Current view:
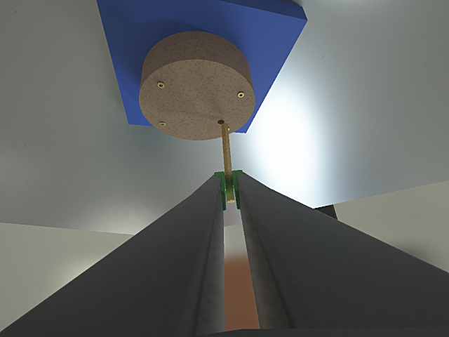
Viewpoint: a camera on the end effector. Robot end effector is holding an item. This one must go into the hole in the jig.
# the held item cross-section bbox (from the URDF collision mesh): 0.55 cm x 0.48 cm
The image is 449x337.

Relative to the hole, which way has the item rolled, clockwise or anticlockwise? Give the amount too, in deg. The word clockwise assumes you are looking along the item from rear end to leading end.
Unclear from this view: somewhere between 22° clockwise and 28° anticlockwise. A closer look or another angle would help.

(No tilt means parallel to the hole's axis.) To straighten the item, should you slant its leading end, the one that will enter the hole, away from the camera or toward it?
toward

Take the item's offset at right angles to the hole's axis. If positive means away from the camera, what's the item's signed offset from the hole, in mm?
-2.1 mm

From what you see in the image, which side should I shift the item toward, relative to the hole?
The left

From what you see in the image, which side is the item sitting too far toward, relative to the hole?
The right
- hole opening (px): (221, 122)
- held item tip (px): (224, 124)
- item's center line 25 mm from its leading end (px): (226, 154)
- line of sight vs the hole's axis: 52°
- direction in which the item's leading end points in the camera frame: [-0.06, -0.88, 0.46]
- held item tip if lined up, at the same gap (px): (221, 126)
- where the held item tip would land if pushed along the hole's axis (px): (224, 119)
